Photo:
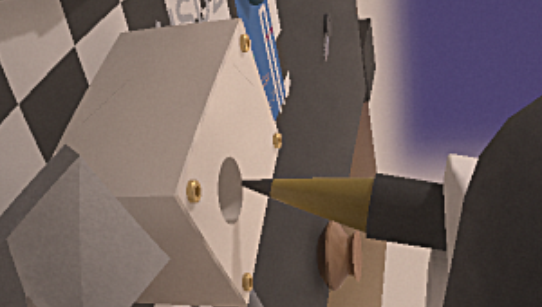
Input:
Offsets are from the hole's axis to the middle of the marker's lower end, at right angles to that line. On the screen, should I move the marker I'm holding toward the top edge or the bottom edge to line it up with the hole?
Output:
bottom
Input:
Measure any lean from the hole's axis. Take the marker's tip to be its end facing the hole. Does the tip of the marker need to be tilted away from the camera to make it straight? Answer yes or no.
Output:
yes
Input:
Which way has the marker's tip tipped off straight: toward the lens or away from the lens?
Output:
Toward the lens, by 4°.
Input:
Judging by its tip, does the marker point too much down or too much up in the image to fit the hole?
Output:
up
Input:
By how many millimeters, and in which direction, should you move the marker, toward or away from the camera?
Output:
5 mm toward the camera
